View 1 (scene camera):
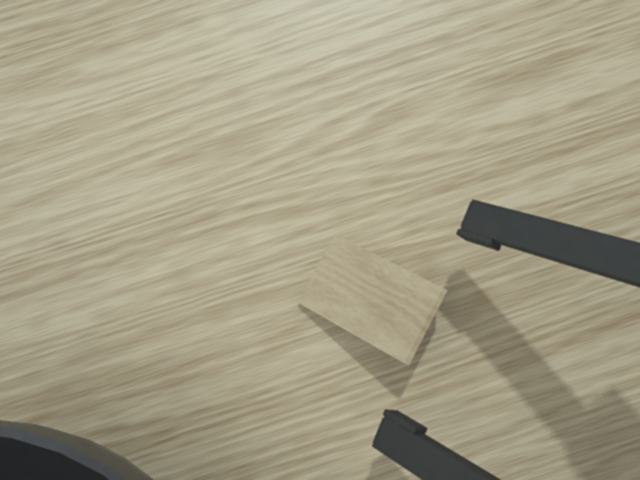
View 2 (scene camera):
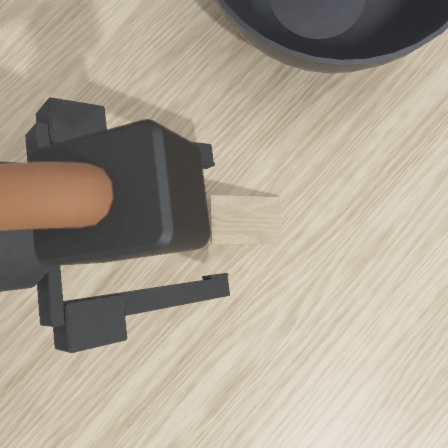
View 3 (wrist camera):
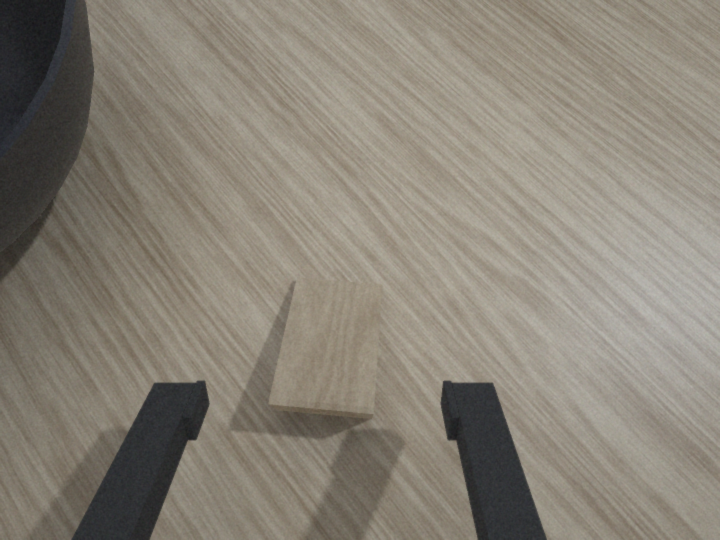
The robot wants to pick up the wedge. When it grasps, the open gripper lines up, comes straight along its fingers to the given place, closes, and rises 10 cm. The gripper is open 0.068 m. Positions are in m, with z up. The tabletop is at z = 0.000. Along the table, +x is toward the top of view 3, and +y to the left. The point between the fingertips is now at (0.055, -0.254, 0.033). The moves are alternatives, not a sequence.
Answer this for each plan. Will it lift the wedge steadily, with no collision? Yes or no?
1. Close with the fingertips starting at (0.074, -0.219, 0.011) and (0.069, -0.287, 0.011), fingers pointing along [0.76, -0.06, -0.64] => Yes
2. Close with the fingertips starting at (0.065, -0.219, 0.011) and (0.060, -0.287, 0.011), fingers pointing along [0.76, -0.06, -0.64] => Yes
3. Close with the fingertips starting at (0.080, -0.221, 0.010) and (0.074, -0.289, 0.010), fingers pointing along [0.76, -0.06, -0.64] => Yes
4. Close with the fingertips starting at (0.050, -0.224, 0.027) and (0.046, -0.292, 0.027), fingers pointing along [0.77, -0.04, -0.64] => No
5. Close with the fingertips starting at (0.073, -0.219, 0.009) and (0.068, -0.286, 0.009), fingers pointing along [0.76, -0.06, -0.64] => Yes
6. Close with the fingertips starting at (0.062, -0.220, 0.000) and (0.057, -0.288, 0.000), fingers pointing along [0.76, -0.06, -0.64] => No
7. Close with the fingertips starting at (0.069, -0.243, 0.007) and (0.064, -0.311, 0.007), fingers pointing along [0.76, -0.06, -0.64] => No
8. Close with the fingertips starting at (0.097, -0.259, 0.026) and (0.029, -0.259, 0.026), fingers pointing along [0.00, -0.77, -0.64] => No
